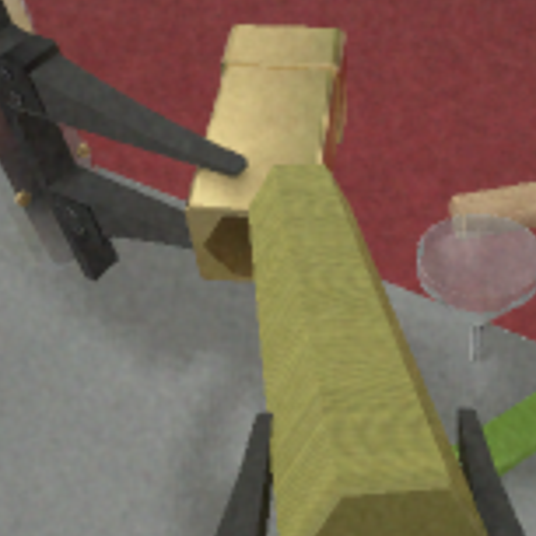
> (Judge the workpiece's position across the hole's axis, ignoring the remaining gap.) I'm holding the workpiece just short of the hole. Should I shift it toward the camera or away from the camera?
I should shift it away from the camera.
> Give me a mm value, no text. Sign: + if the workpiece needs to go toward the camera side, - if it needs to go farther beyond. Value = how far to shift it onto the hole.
-27.0
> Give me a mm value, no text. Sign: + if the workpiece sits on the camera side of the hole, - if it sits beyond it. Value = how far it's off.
27.0
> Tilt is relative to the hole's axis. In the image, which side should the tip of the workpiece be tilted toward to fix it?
Right
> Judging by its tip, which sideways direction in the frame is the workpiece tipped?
Left
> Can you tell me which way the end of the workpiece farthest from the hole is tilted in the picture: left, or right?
Right
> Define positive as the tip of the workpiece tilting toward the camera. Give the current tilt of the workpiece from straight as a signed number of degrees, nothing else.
-28
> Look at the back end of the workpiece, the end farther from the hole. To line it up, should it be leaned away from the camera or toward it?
Away
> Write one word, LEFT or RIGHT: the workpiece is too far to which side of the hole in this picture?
RIGHT
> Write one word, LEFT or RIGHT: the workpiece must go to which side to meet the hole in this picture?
LEFT
